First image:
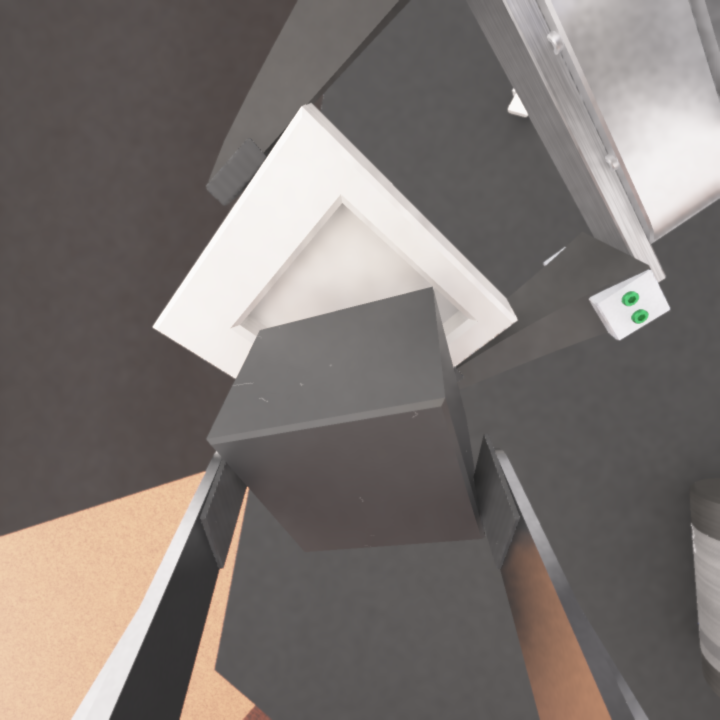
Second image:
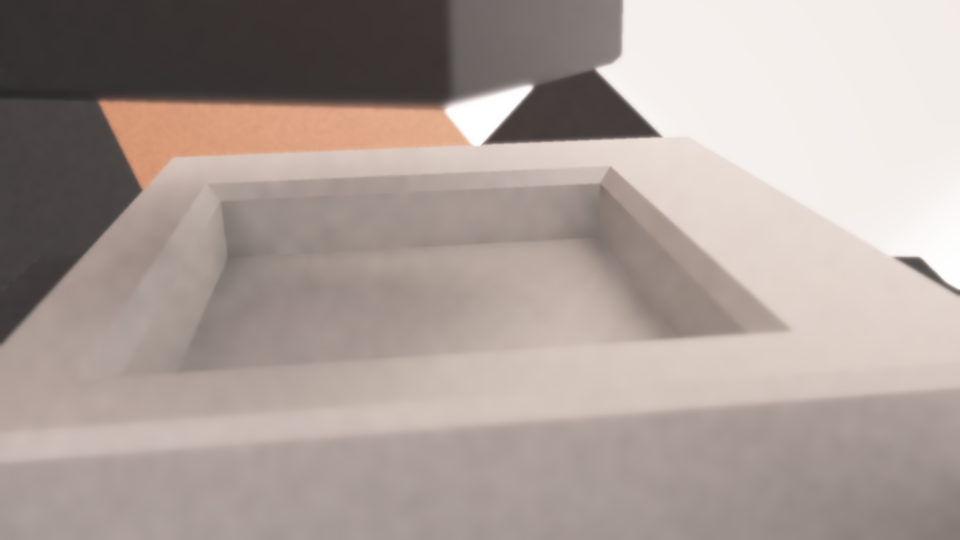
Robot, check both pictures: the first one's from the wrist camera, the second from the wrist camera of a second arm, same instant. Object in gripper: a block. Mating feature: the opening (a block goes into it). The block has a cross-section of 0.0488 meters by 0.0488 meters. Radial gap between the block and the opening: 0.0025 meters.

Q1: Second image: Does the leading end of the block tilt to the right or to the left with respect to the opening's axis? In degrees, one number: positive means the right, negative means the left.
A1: 0
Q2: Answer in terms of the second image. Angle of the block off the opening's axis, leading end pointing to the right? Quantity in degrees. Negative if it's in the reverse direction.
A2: 0
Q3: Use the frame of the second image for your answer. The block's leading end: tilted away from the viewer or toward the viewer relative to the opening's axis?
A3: Toward
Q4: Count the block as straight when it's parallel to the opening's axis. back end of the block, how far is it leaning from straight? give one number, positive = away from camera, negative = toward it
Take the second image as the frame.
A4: +4°
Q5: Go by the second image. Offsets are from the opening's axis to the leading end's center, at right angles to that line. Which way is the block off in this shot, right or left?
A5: It's off to the left.
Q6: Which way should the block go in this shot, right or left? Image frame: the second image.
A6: It should go right.
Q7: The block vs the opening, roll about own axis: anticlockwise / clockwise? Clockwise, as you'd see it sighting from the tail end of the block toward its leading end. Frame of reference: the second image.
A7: Clockwise
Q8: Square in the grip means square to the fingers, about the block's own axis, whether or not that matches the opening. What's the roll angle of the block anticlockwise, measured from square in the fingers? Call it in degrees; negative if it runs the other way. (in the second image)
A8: +19
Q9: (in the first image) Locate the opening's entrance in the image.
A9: [351, 325]
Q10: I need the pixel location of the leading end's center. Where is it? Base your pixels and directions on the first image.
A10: [369, 374]
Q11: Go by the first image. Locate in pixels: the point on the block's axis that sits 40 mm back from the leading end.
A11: [357, 493]
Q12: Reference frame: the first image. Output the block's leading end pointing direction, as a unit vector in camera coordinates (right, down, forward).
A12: [0.09, -0.63, 0.77]
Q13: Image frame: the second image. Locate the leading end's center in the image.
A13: [334, 78]
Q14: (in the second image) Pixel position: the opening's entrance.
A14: [427, 239]
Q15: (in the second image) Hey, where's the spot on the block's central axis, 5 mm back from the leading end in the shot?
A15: [330, 28]
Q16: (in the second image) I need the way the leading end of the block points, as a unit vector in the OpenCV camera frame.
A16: [0.02, 0.96, 0.29]
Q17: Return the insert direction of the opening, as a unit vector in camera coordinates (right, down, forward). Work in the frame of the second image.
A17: [0.01, 0.93, 0.36]
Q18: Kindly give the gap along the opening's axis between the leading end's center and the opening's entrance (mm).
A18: 18.0 mm
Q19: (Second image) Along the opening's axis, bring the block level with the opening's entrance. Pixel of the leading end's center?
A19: [346, 242]
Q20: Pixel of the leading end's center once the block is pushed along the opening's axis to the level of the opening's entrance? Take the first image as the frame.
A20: [371, 341]
